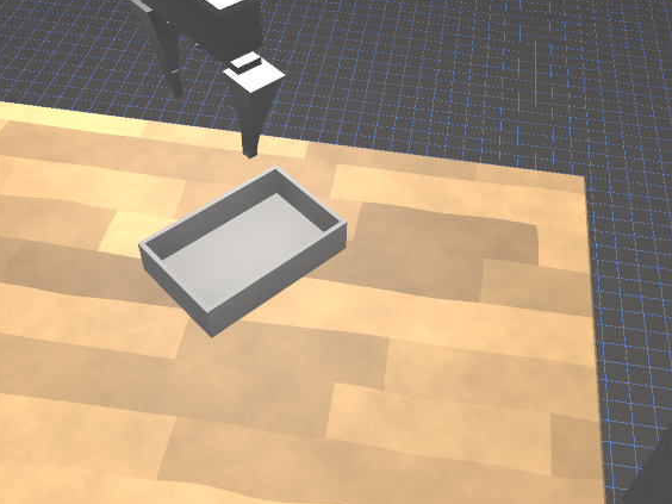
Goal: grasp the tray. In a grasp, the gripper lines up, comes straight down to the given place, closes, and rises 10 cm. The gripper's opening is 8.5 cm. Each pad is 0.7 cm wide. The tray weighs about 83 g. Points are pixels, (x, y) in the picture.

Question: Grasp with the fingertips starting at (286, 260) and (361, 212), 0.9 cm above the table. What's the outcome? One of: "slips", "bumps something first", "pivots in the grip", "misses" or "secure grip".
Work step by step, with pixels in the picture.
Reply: Way in: clear.
The fingers overlap it by 2.4 cm from their tips.
Width at the pads: 0.3 cm
Once gripped, the pads press on it head-on.
Weight: about 83 g
Center of mass: (246, 250), 7.5 cm horizontally from the middle of where it's gripped
The pads can hold that.
Answer: secure grip
